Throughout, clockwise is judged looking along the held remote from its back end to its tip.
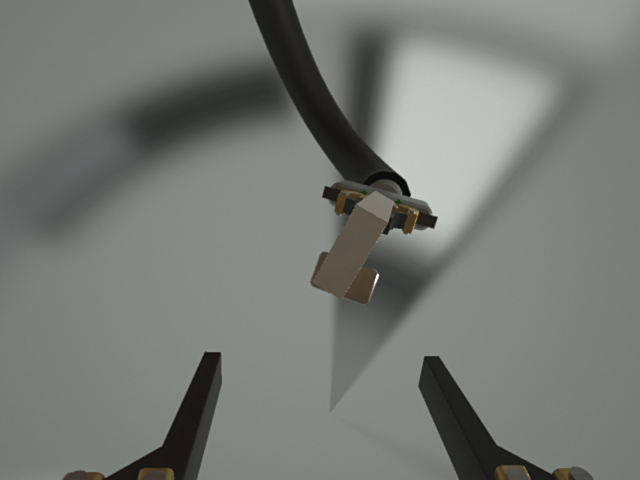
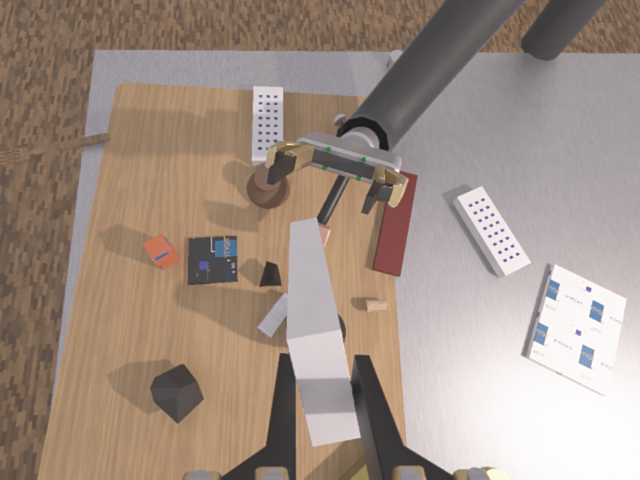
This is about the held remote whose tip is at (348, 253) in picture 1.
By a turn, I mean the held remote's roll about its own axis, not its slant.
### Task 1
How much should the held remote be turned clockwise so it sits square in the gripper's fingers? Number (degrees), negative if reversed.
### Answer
+14.1

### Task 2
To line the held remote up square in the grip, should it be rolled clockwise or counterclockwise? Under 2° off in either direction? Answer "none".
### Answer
clockwise

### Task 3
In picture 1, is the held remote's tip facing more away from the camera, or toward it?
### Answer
toward
